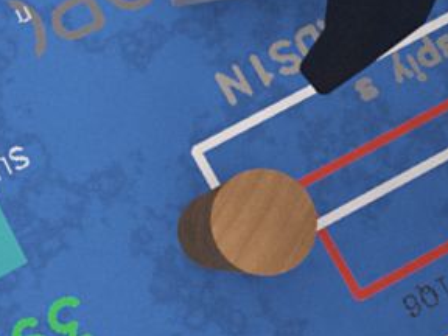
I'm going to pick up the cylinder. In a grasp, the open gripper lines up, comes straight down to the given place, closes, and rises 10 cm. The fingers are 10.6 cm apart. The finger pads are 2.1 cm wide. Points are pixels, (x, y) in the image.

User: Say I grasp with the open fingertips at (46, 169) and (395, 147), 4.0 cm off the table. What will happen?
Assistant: A finger catches its edge, and pushes it aside.
